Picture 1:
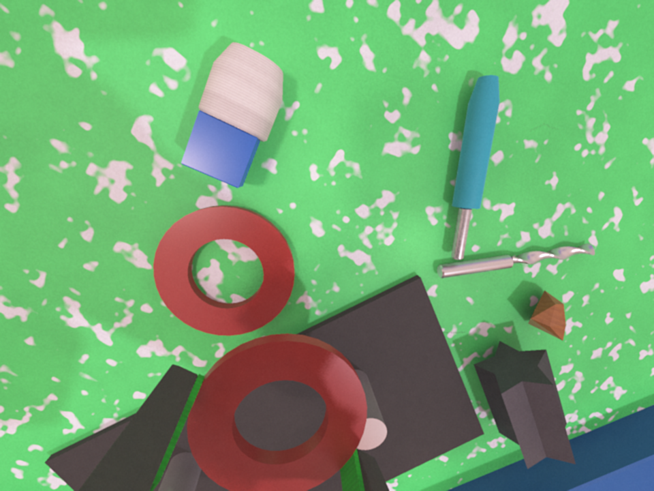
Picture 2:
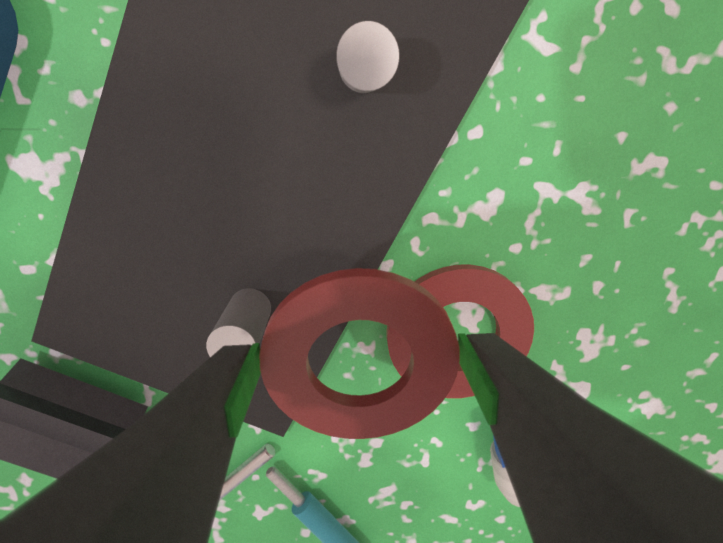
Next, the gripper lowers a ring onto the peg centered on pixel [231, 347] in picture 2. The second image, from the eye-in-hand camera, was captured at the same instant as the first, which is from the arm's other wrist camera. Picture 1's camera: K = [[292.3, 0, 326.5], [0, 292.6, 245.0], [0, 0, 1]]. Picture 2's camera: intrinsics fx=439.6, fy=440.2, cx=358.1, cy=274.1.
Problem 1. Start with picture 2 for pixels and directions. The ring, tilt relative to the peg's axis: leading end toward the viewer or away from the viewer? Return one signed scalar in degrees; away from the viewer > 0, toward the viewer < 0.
-4

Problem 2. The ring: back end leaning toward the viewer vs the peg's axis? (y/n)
No

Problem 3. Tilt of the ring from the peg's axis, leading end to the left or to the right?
Left

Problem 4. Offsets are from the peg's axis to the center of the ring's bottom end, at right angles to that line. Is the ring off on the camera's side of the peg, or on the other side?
the camera's side
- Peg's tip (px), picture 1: [368, 434]
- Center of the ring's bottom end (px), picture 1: [281, 411]
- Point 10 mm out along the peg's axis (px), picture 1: [377, 466]
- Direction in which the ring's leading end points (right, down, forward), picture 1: [-0.16, -0.18, 0.97]
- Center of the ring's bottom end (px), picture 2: [359, 354]
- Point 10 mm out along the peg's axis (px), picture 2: [220, 371]
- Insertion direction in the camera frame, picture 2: [-0.02, -0.36, 0.93]
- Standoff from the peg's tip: 6.4 mm
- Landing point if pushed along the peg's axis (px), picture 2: [358, 340]
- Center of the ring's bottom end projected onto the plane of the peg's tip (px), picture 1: [282, 393]
